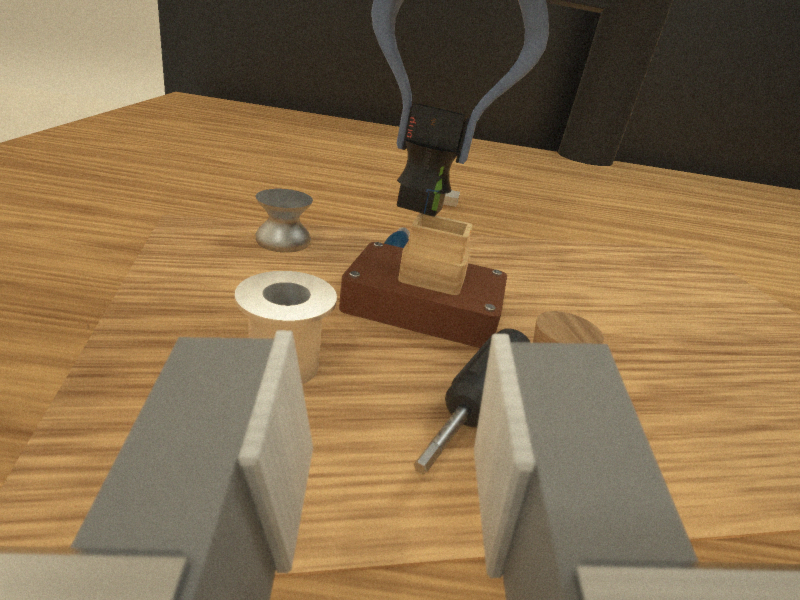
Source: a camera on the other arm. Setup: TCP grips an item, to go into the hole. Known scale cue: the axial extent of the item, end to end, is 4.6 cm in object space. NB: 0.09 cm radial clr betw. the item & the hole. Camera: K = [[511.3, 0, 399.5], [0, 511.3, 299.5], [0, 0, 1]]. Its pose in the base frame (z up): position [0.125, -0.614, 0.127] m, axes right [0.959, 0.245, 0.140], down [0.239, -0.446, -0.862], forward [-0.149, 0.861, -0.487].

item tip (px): (419, 208)
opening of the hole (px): (442, 224)
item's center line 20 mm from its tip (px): (428, 167)
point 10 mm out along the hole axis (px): (446, 203)
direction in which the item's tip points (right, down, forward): [-0.19, 0.88, 0.43]

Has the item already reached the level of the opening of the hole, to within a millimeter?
yes
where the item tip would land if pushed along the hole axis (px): (418, 210)

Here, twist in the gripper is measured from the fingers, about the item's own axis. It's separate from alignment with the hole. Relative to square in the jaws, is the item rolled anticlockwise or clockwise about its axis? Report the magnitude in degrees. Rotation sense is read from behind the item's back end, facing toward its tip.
clockwise, 4°

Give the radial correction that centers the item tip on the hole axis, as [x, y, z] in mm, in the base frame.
[13.8, -11.9, 0.0]

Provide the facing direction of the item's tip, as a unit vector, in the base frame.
[-0.04, -0.07, -1.00]

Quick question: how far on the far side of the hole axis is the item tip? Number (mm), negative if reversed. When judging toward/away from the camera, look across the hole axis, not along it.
14

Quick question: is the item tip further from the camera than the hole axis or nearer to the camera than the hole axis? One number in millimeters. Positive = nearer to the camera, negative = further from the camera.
-14

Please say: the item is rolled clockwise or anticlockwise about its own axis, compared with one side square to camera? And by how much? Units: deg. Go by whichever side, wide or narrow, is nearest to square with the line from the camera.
clockwise, 12°

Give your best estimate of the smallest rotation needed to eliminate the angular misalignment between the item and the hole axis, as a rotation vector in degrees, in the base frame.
[4, -2, 0]

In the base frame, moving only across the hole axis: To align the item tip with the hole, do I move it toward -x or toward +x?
+x

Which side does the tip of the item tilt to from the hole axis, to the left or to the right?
left

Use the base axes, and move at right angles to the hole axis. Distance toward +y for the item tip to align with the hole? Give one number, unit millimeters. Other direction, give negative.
-12
